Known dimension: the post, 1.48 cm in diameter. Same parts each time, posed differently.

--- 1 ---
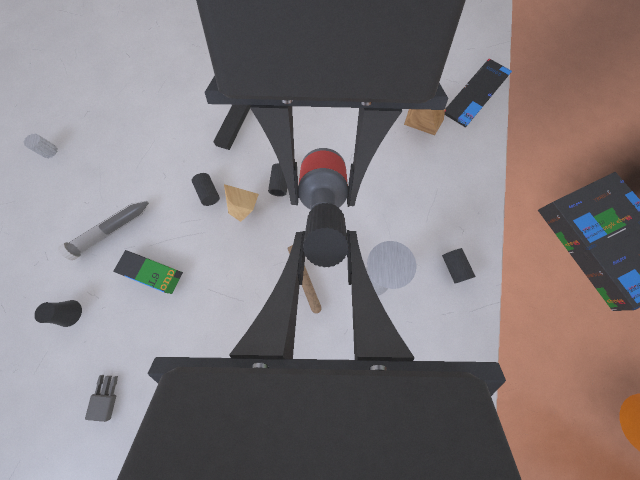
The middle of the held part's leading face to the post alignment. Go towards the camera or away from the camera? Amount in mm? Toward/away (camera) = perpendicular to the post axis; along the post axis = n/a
4 mm away
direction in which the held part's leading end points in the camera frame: [0.02, -0.46, 0.89]

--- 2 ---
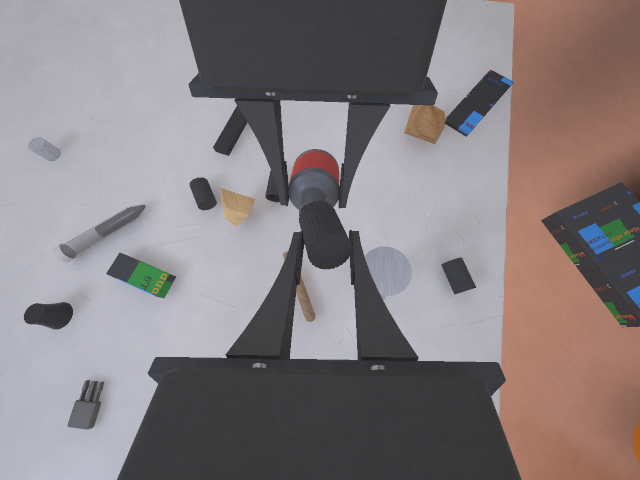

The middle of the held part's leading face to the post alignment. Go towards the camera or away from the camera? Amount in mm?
3 mm away
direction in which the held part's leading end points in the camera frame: [-0.19, -0.58, 0.79]

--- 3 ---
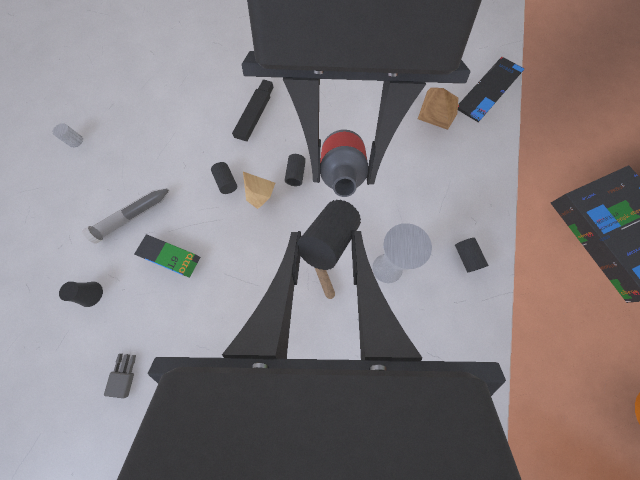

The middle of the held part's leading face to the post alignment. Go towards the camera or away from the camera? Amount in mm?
2 mm away
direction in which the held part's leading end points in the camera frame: [0.45, -0.62, 0.65]

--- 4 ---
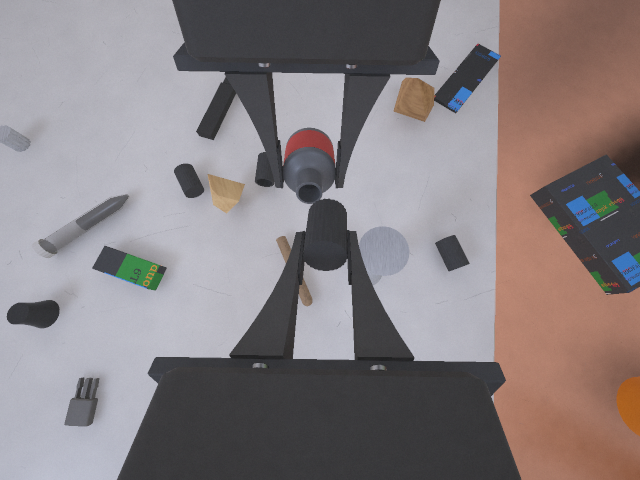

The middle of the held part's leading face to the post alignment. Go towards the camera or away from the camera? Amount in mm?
5 mm towards
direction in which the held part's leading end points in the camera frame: [0.06, -0.70, 0.72]

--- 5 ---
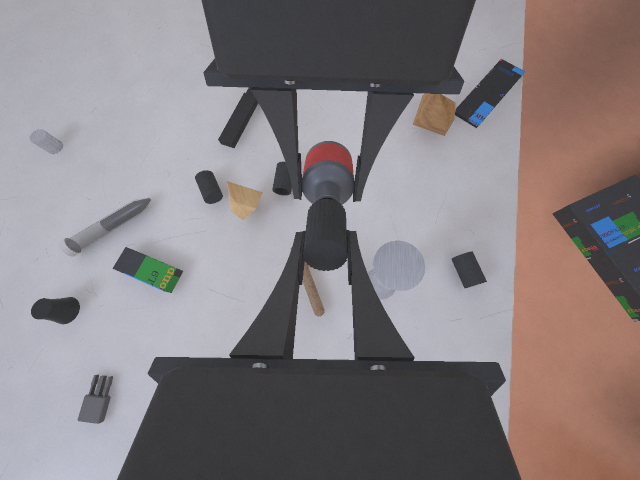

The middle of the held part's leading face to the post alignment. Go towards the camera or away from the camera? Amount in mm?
0 mm
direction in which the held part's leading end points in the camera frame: [0.04, -0.68, 0.73]

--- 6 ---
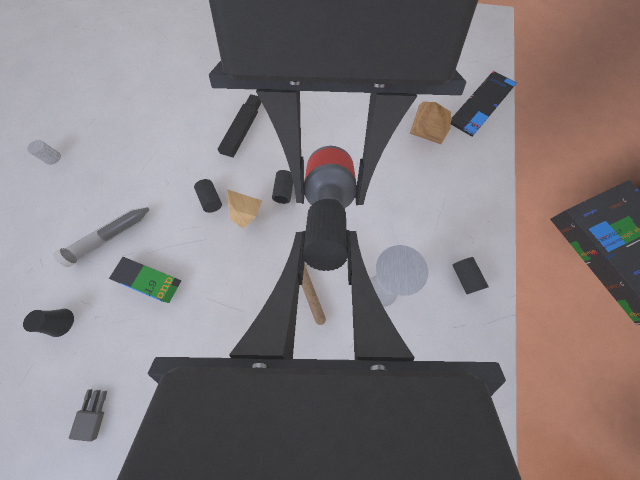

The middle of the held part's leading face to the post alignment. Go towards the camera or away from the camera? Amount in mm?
0 mm
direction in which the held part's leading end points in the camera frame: [0.04, -0.68, 0.73]

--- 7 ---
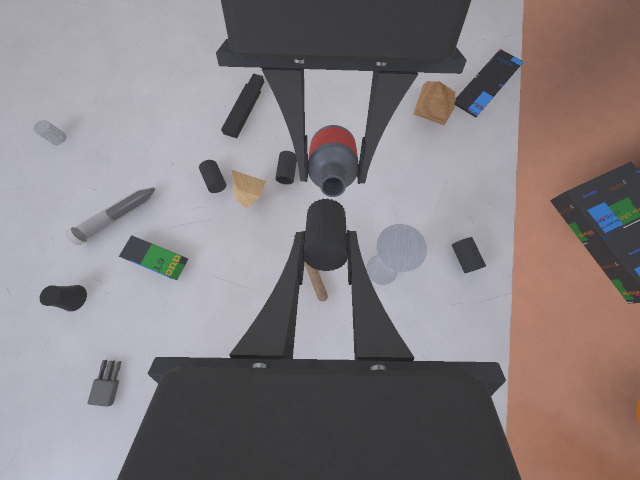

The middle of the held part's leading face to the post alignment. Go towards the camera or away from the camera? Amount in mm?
5 mm towards
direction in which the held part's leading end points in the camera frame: [0.02, -0.70, 0.72]

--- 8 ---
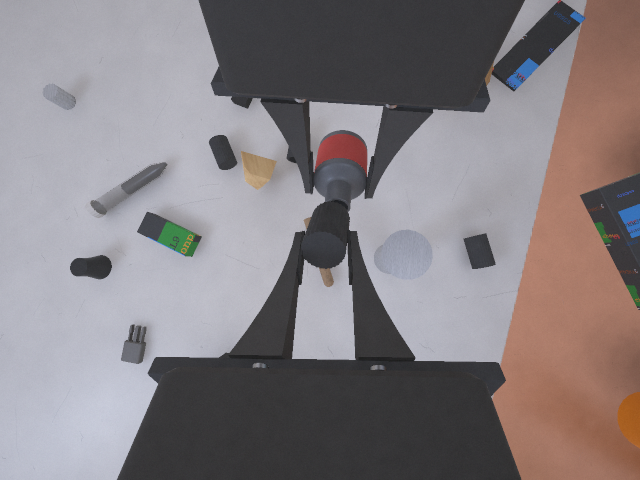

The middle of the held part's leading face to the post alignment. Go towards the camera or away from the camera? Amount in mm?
0 mm
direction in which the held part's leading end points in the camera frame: [0.15, -0.54, 0.83]
